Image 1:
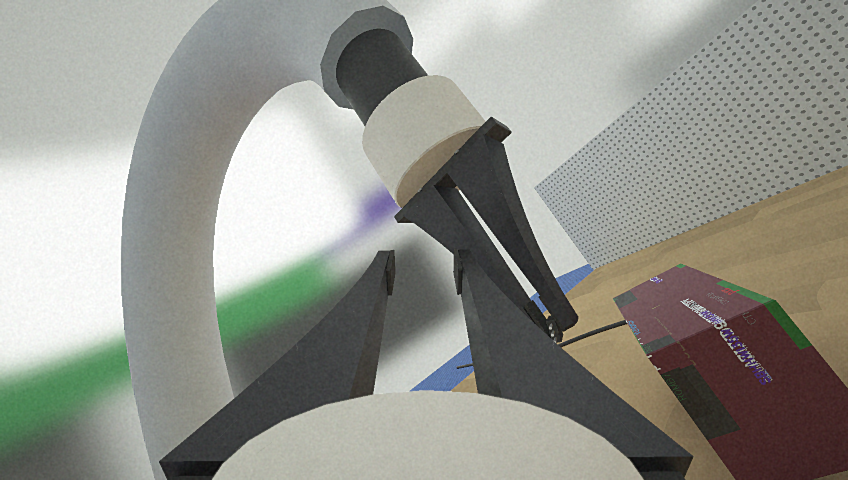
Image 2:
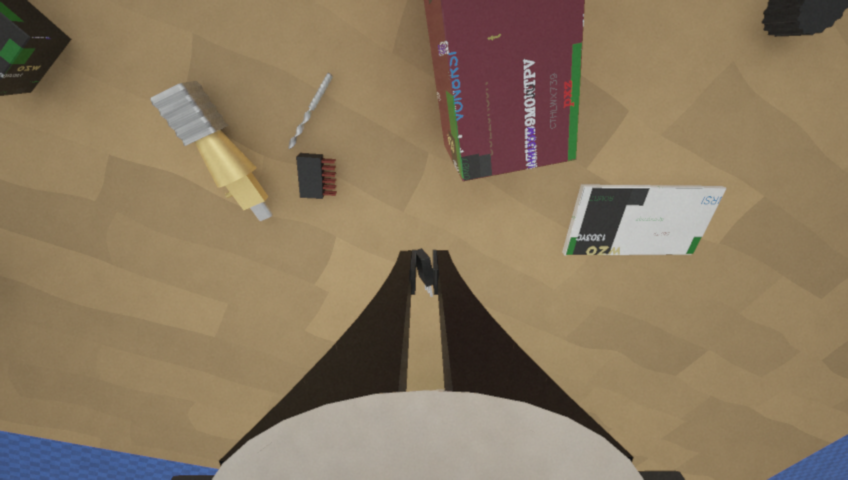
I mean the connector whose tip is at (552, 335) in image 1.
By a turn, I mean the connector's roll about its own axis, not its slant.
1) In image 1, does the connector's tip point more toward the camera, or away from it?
Toward
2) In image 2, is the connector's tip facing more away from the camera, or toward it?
Away
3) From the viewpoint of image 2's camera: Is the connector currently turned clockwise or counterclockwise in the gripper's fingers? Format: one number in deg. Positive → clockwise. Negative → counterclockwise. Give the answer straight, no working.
-20
